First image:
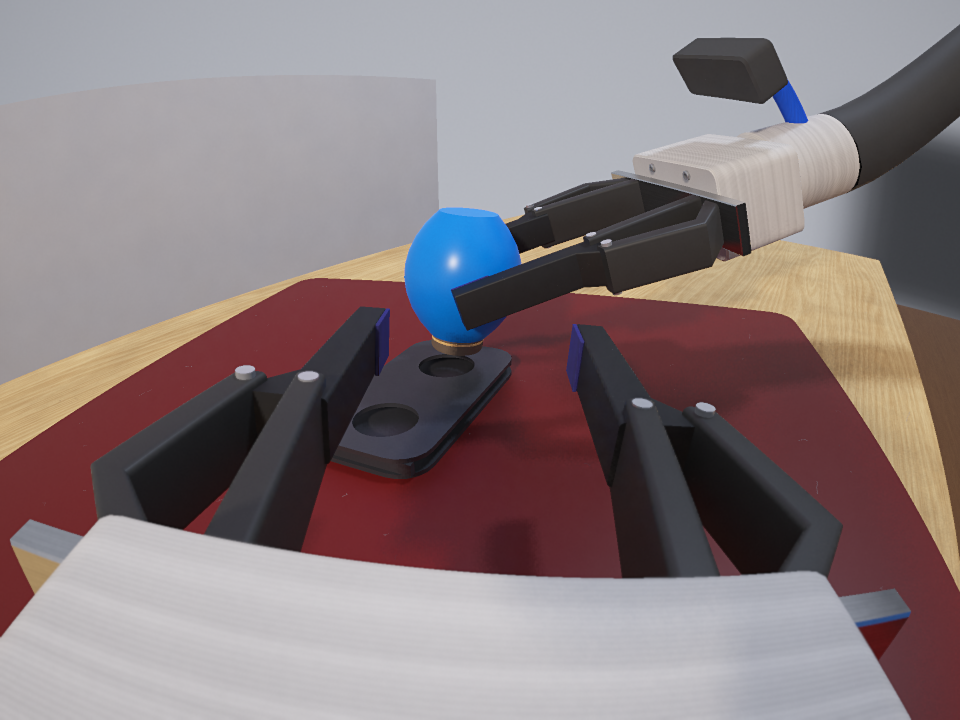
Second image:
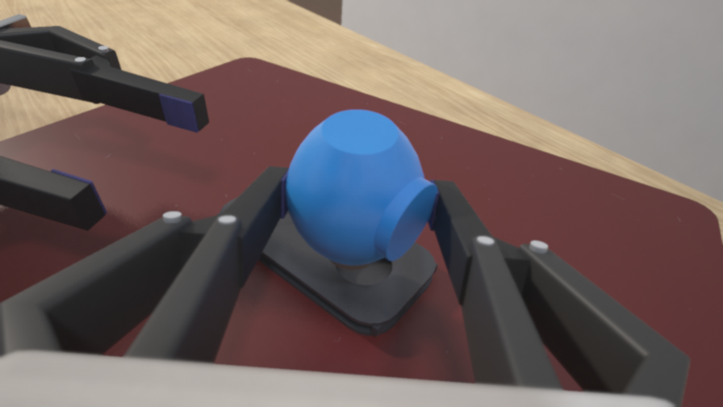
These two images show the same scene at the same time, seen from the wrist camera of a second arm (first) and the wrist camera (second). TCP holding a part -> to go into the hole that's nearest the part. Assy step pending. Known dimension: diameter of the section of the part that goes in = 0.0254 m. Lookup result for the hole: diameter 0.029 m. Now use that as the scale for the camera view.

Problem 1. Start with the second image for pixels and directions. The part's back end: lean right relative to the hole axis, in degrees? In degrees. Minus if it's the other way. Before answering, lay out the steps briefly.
Tip at [351, 249]
50 mm back along its center line: [357, 167]
If it were straight, that would be at [359, 159]
The difference has a component of 1.2 px left
At about 2.57 px/mm, that's 1.2 / 2.57 = 0.5 mm
Its back end leans asin(0.5 / 50) = 1° that way, so its tip points right
Answer: -1

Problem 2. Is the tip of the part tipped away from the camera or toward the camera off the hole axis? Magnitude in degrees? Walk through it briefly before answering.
Tip at [351, 249]
50 mm back along its center line: [357, 167]
If it were straight, that would be at [359, 159]
The difference has a component of 7.6 px toward the camera
At about 1.4 px/mm, that's 7.6 / 1.4 = 5.4 mm
Its back end leans asin(5.4 / 50) = 6° that way, so its tip points away from the camera
Answer: away, 6 degrees

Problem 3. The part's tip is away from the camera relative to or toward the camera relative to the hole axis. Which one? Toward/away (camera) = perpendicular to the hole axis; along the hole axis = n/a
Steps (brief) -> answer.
The second image: tip at [351, 249], hole at [363, 262]
The first image: tip at [456, 346], hole at [446, 365]
Let g be the gap along the axis, d the offset away from the second image's camera, and s the offset to the right in the second image
s ≈ -6.6 mm
In the second image it looks 5.3 mm out along the axis: 0.69 g + 0.72 d + 0.02 s = 5.3
In the first image it looks 9.1 mm out along the axis: 0.91 g - 0.05 d + 0.41 s = 9.1
Solving: g = 12.7 mm, d = -4.6 mm
Answer: toward
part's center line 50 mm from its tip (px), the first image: [465, 247]
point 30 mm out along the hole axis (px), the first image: [444, 309]
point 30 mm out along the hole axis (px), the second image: [369, 216]
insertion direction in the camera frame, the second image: [-0.09, 0.78, 0.62]
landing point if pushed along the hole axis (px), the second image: [349, 267]
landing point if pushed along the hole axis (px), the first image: [457, 369]
